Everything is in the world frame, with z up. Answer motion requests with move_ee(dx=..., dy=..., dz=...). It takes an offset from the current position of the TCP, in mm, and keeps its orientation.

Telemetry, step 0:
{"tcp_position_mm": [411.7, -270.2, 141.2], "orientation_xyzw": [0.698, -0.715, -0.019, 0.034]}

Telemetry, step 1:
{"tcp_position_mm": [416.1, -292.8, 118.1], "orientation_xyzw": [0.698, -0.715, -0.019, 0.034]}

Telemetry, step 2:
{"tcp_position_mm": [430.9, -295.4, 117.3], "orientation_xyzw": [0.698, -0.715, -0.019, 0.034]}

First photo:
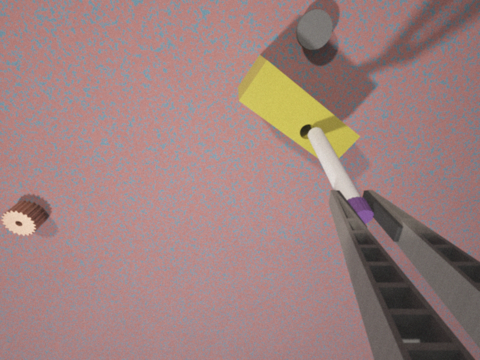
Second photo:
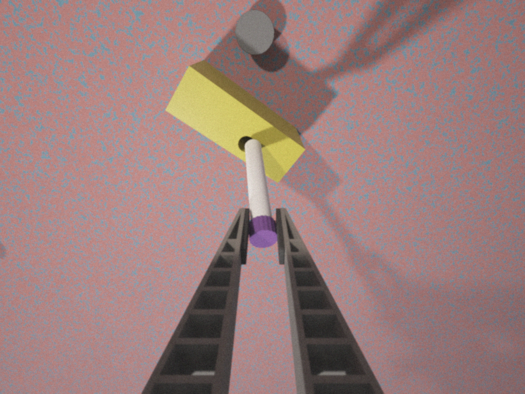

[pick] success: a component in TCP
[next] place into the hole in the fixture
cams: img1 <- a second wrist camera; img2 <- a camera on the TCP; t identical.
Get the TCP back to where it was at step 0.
move_ee(dx=-19.2, dy=25.2, dz=23.9)
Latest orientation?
[0.698, -0.715, -0.019, 0.034]
